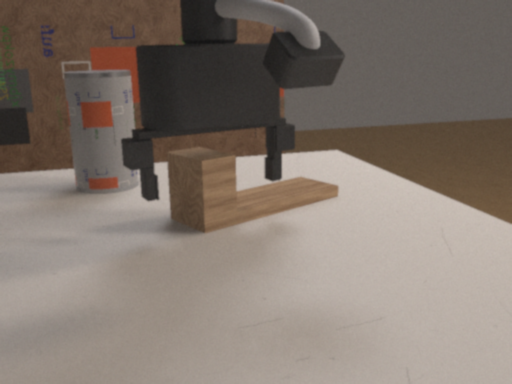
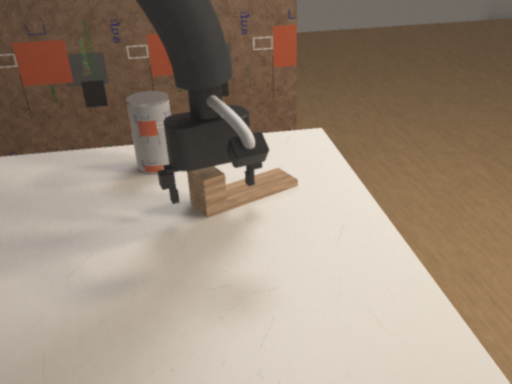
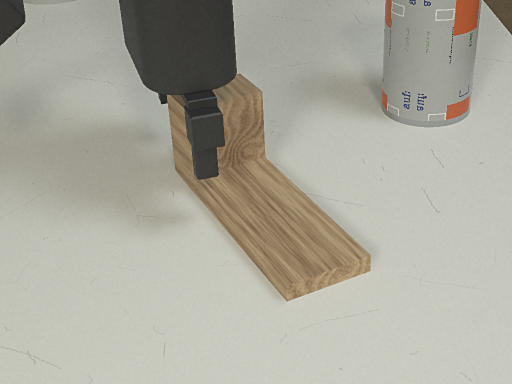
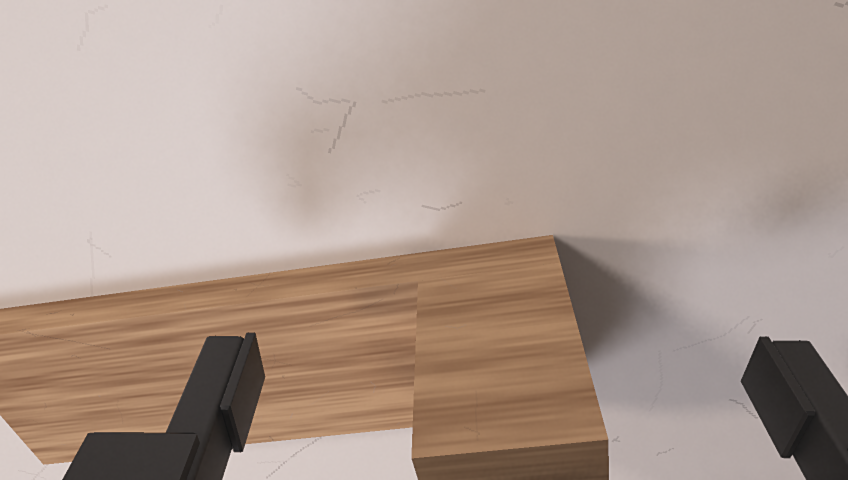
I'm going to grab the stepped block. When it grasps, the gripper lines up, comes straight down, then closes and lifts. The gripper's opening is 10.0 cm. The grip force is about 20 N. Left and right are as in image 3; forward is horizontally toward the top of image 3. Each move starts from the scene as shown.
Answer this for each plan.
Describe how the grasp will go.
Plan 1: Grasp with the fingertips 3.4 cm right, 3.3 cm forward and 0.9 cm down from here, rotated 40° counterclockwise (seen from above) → It slips out as the fingers close.
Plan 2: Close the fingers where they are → It's held firmly, and lifts cleanly.
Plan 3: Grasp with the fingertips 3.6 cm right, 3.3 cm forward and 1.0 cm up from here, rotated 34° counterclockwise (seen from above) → It slips out as the fingers close.
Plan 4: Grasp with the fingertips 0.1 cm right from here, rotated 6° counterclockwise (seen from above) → It's held firmly, and lifts cleanly.
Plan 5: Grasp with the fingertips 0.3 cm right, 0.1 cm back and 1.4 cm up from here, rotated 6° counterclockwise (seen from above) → It's held firmly, and lifts cleanly.
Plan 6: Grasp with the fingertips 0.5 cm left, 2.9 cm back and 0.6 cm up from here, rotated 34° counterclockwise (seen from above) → The fingers miss it, and close on air.
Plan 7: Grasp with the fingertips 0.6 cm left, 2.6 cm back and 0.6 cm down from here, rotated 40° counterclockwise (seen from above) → The fingers miss it, and close on air.
